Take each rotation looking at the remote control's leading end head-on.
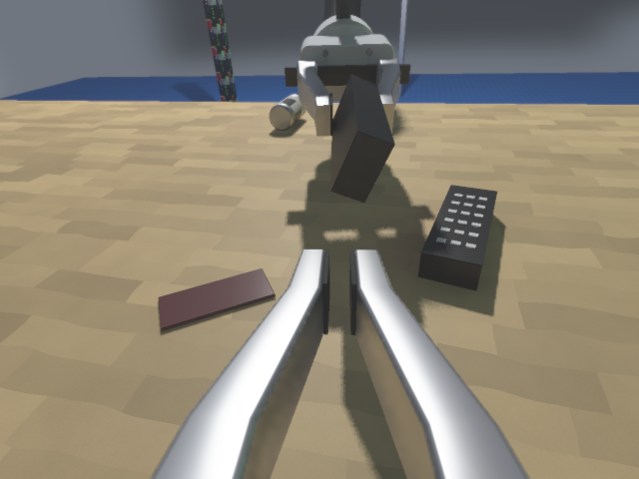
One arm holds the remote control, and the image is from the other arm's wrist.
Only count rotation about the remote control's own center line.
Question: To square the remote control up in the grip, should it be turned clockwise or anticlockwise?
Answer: Anticlockwise
